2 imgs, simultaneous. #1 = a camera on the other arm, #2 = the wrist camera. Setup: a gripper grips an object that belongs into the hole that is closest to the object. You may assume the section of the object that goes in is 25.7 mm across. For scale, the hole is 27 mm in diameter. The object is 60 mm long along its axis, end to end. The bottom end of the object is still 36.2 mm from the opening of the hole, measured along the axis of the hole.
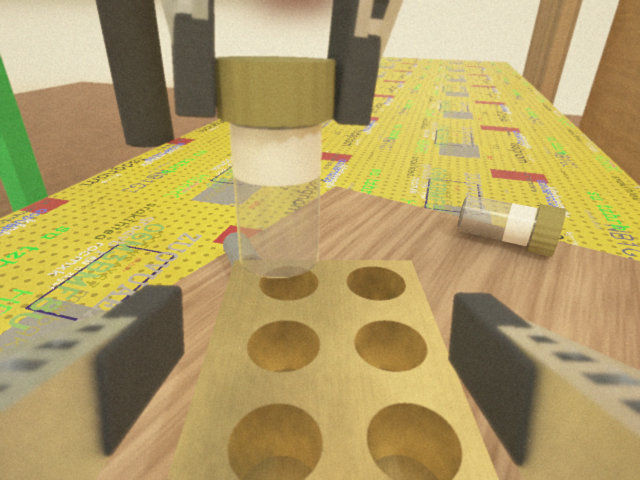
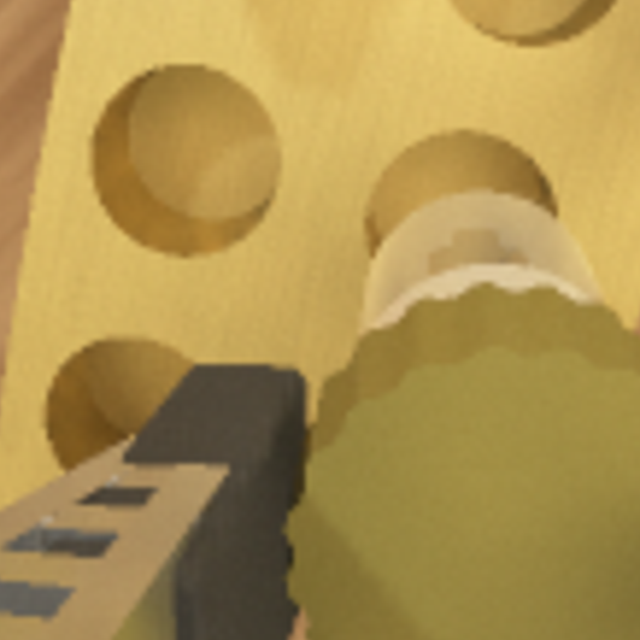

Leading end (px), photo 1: (279, 259)
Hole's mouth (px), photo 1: (283, 344)
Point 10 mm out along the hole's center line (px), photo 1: (283, 323)
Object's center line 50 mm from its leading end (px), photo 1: (275, 100)
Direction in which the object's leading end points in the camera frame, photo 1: [-0.02, 0.90, 0.44]
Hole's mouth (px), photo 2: (462, 226)
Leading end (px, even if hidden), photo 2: (479, 301)
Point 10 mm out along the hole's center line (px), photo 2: (466, 242)
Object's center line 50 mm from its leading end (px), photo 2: (506, 497)
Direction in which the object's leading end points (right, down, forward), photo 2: [-0.07, -0.24, 0.97]
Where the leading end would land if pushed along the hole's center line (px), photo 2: (463, 234)
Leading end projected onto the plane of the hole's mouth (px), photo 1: (282, 342)
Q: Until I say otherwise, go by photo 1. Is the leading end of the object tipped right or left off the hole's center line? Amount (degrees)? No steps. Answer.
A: Left, 1 deg
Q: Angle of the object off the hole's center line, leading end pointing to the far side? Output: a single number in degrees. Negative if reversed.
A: -3
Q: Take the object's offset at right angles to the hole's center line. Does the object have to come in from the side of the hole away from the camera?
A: Yes
